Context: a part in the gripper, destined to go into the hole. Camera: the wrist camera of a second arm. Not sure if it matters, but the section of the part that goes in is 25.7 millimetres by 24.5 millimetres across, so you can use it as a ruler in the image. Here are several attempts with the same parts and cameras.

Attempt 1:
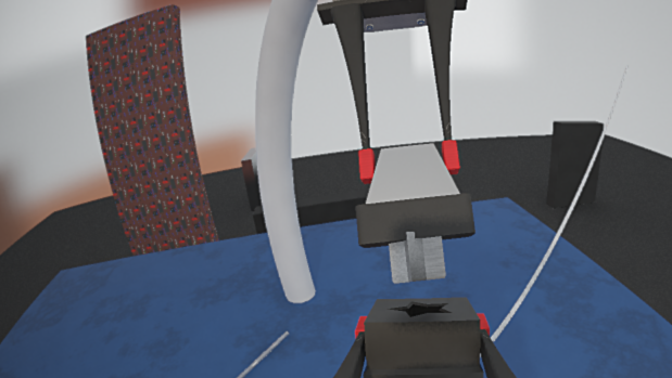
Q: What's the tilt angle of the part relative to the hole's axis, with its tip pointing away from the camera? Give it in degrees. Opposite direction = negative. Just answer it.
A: -9
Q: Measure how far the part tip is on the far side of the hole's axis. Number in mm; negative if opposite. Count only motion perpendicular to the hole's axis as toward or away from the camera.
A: 9.8
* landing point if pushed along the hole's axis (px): [422, 303]

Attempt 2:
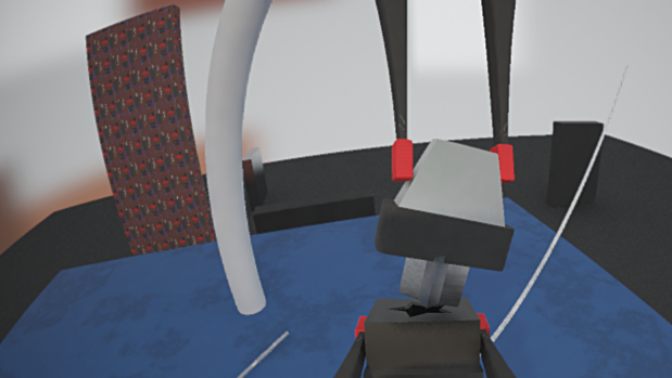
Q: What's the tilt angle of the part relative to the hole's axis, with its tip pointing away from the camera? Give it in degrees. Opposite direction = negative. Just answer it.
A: 10
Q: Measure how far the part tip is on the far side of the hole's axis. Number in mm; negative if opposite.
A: -4.9
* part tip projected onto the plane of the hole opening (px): [429, 310]

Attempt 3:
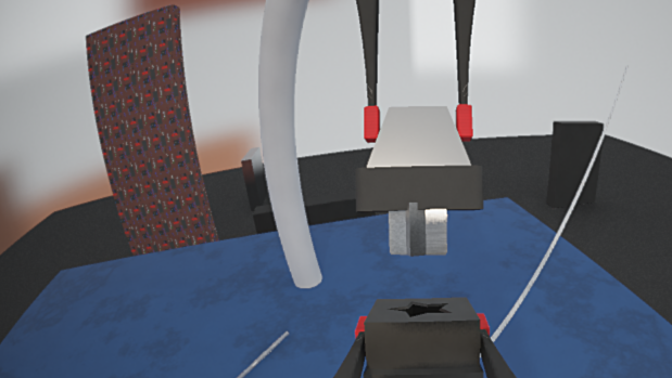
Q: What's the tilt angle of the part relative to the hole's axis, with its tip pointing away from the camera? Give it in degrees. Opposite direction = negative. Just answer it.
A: 0
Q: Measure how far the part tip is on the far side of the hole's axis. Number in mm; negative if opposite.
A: 0.0
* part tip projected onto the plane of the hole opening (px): [421, 308]
